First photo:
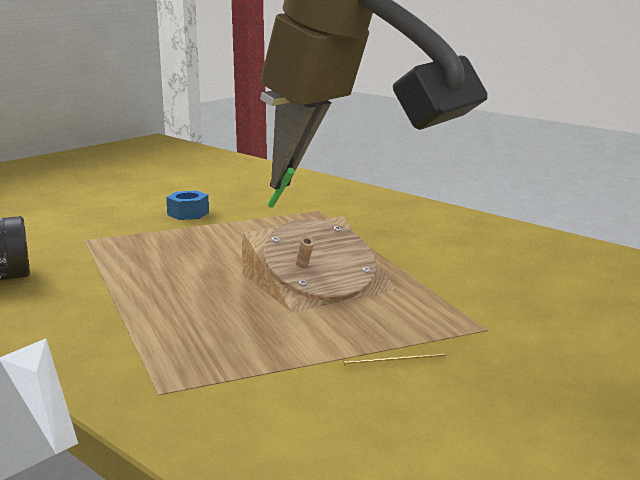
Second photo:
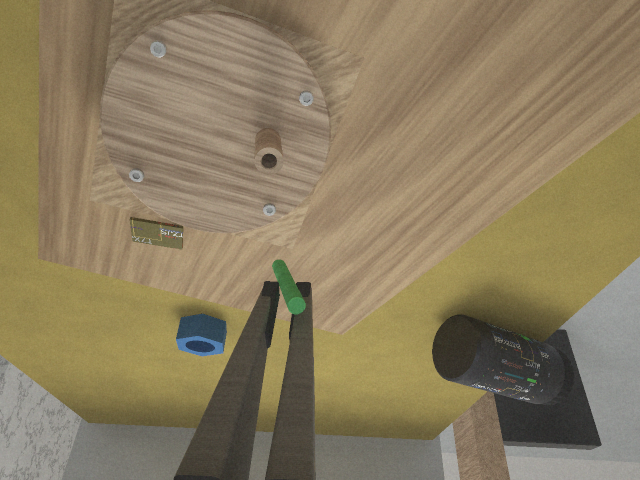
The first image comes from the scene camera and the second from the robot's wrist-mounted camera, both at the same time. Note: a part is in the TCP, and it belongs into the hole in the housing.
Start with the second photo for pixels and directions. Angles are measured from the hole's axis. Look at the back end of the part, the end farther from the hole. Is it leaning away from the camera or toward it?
Toward it
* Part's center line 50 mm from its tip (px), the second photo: (296, 304)
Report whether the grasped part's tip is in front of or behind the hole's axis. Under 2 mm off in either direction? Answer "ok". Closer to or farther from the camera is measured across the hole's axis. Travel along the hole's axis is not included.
Behind
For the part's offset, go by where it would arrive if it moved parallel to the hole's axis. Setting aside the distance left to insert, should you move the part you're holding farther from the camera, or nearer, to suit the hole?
Nearer
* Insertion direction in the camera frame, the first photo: [-0.19, 0.75, 0.64]
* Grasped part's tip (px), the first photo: (270, 204)
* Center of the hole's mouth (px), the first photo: (307, 241)
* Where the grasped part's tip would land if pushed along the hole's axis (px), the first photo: (269, 212)
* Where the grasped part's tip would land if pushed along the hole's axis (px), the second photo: (278, 255)
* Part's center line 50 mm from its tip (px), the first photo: (290, 171)
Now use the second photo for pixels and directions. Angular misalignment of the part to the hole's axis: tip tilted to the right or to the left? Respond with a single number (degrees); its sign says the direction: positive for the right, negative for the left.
-5.2
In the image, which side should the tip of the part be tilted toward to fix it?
Right
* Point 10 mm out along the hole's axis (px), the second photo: (269, 171)
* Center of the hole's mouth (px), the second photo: (269, 161)
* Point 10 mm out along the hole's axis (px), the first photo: (309, 231)
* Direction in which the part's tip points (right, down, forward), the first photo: [-0.36, 0.49, 0.80]
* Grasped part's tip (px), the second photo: (278, 265)
